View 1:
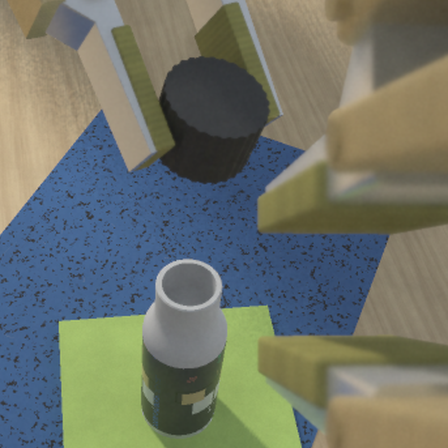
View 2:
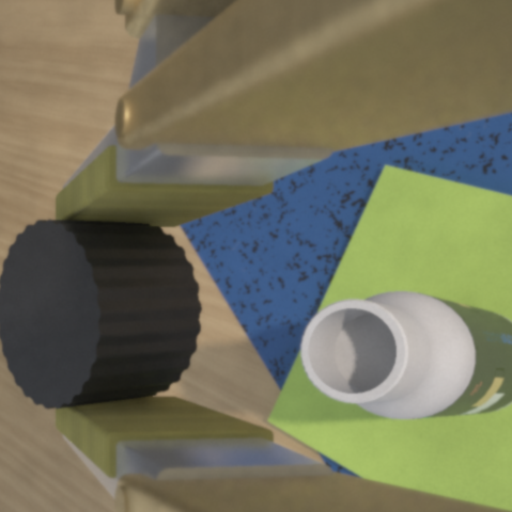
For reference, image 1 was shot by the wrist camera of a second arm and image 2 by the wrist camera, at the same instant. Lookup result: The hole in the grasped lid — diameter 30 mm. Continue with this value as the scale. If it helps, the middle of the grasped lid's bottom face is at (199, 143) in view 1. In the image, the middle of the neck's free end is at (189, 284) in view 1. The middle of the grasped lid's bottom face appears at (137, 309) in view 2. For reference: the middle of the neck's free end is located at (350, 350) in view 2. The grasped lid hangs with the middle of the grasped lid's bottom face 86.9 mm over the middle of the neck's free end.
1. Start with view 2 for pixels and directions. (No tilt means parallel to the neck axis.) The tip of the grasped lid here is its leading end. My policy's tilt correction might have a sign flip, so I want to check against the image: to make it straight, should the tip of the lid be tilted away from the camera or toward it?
The tip should be tilted away from the camera.
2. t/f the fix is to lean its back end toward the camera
true
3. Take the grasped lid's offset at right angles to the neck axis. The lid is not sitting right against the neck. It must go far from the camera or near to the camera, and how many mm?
Near to the camera, by 5.8 mm.
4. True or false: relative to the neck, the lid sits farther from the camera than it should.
True
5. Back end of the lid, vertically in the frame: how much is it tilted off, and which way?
7°, down
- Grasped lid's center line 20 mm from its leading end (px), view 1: (215, 101)
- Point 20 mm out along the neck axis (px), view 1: (191, 254)
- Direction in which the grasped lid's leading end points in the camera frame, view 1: [-0.27, 0.51, 0.82]
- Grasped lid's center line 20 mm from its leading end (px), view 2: (54, 313)
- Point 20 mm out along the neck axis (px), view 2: (317, 347)
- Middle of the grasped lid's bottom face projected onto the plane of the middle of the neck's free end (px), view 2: (331, 332)
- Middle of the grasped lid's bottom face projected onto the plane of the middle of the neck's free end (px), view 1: (185, 297)
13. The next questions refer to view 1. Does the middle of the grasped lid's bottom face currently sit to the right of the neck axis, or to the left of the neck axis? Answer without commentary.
Left
